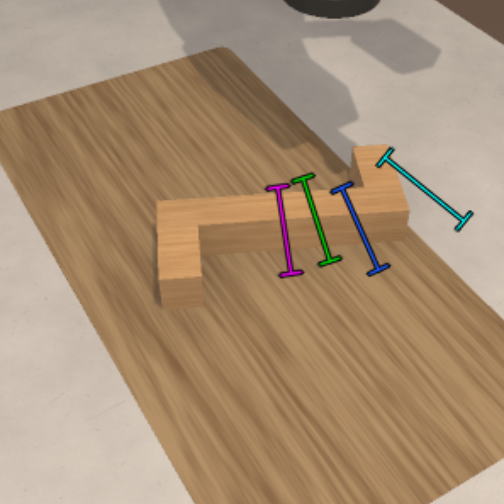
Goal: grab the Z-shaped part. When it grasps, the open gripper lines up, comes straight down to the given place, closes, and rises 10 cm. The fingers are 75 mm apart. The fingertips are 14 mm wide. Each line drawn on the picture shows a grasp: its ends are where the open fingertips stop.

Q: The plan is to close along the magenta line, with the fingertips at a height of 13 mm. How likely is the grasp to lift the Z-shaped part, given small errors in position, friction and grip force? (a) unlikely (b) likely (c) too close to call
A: b
